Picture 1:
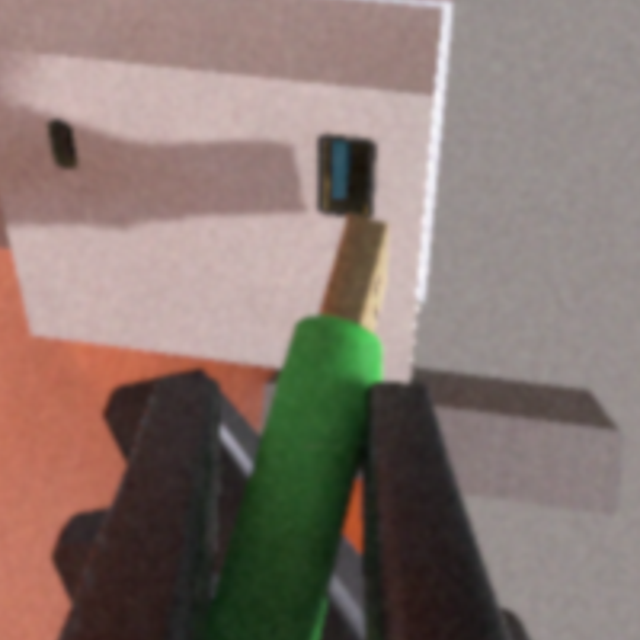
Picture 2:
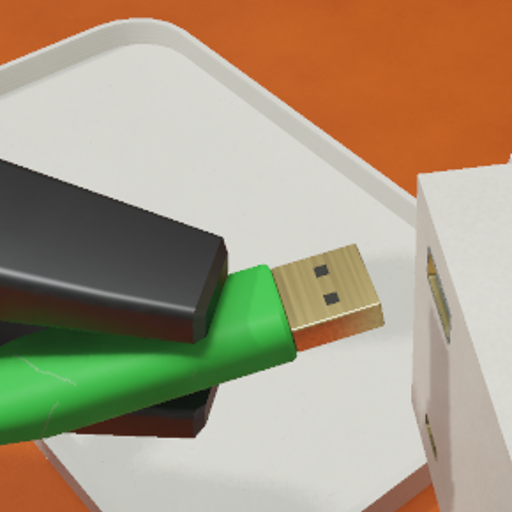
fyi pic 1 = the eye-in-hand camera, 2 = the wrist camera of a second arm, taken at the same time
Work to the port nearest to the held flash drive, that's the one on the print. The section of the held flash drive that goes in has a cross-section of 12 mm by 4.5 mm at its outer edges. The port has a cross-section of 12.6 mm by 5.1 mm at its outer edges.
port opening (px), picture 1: (346, 177)
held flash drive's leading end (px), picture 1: (367, 246)
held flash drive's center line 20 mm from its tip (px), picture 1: (318, 425)
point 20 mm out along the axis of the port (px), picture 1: (321, 333)
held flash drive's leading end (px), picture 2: (370, 283)
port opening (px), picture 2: (438, 294)
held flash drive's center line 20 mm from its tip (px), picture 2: (223, 328)
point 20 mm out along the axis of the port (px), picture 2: (291, 314)
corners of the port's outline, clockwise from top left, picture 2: (429, 249), (450, 315), (448, 341), (428, 275)
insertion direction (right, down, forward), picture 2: [0.98, -0.14, 0.15]
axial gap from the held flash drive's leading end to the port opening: 9 mm
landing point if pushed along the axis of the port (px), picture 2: (438, 274)
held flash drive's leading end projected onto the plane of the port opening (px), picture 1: (377, 178)
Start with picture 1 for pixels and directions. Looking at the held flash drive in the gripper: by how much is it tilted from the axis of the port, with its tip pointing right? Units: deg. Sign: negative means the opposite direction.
+7
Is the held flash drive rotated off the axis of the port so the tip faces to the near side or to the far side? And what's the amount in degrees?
7° to the near side
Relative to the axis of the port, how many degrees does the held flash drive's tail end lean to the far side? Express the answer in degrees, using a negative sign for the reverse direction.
+7
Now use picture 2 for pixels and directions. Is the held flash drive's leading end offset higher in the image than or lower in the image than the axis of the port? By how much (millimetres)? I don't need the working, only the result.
3 mm higher
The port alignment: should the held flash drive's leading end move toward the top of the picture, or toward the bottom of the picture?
down
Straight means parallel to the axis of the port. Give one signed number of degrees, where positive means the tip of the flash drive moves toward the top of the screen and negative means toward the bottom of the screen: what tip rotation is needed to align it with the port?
-9
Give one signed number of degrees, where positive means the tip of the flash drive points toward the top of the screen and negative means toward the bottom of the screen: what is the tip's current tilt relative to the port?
9
